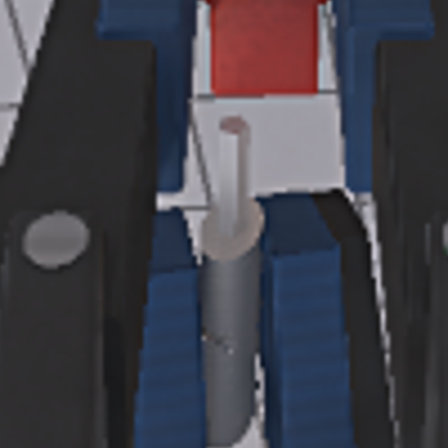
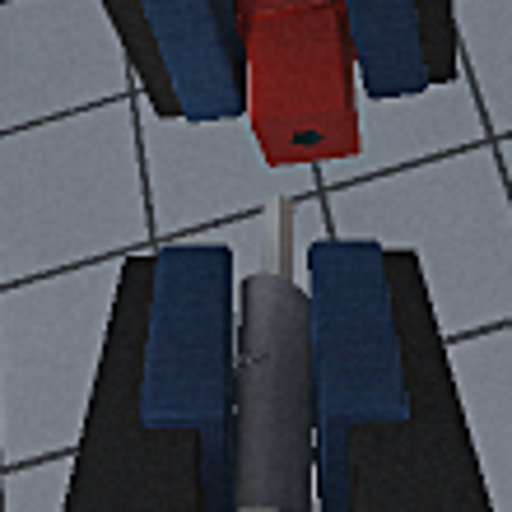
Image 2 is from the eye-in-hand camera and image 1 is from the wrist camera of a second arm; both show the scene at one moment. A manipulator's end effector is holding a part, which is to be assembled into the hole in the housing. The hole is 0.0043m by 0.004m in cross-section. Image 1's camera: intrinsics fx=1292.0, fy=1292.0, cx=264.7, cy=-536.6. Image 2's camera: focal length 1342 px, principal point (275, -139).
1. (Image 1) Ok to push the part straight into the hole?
No. Tilt the part's rear end 13 degrees farther from the camera, pivoting on its leading end. Turn it 17 degrees clockwise, as seen from its rear end. Move the part 3.7 mm right and 1.7 mm farther from the camera. Then slide it straight in.
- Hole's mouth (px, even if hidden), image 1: (265, 52)
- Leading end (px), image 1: (233, 124)
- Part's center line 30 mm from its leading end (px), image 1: (228, 354)
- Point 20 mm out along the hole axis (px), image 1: (265, 180)
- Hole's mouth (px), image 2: (307, 138)
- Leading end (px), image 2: (278, 203)
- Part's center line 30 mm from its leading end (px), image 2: (273, 449)
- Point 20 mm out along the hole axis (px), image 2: (318, 298)
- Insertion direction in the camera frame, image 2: [-0.05, -0.76, 0.64]
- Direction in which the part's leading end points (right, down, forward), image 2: [0.02, -0.61, 0.79]
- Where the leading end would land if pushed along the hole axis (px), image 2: (274, 135)
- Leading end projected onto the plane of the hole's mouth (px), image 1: (232, 65)
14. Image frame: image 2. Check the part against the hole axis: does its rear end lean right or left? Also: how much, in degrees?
Left, 3 degrees
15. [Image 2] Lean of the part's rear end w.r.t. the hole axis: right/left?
Left
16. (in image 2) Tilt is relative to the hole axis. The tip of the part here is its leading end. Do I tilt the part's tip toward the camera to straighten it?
Yes.
